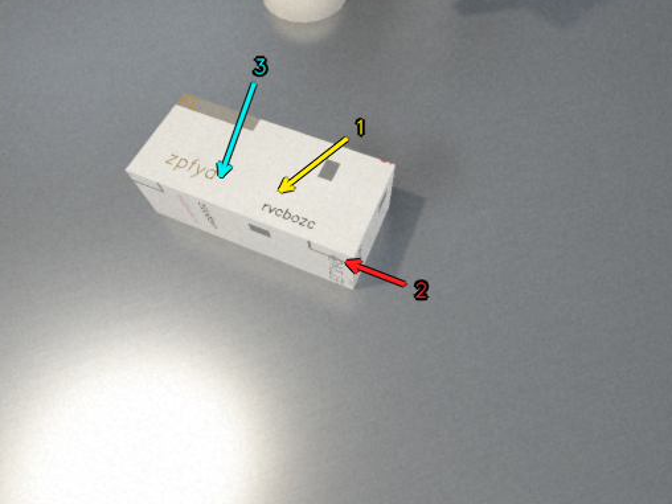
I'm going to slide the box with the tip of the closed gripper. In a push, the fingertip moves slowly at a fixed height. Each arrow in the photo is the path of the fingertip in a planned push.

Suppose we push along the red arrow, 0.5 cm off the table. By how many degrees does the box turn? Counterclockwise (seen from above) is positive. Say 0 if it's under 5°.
0
